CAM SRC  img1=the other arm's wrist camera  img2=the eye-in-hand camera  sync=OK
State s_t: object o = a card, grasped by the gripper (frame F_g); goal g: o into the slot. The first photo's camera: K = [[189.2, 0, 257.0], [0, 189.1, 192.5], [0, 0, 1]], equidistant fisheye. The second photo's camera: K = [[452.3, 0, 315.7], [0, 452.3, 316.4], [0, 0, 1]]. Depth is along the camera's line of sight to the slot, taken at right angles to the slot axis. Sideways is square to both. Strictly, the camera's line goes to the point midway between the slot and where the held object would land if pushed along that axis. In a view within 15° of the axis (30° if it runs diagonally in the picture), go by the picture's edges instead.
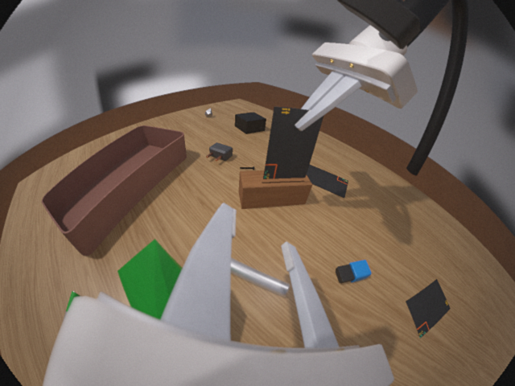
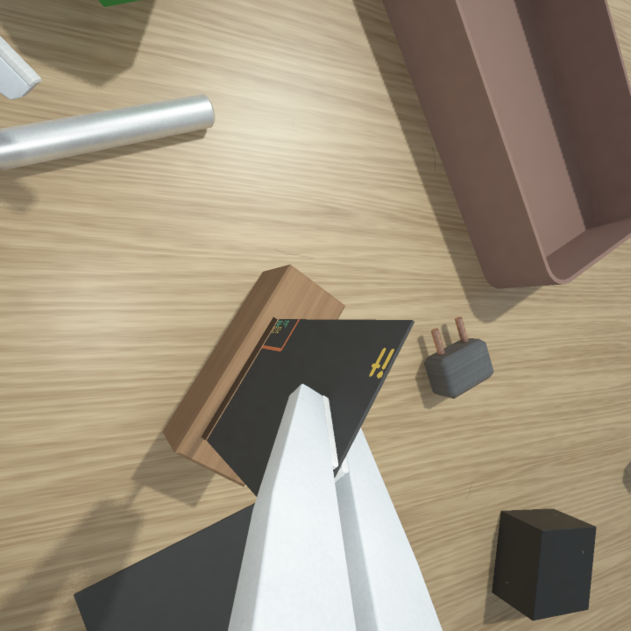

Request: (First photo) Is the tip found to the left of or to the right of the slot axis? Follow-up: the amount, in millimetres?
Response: 0 mm
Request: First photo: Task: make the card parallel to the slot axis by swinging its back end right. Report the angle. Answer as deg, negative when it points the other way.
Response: 0
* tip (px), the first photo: [284, 178]
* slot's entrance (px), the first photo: [284, 181]
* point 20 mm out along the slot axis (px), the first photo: [287, 168]
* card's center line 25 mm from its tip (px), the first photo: [289, 160]
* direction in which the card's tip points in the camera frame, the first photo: [-0.10, 0.73, 0.67]
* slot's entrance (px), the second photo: [240, 376]
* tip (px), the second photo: [244, 378]
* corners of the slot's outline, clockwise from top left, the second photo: [273, 316], [277, 319], [205, 440], [200, 437]
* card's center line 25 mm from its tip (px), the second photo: [266, 386]
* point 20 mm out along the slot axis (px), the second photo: [256, 383]
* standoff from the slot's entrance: 6 mm
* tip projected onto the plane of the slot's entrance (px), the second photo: [240, 376]
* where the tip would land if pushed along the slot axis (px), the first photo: [284, 181]
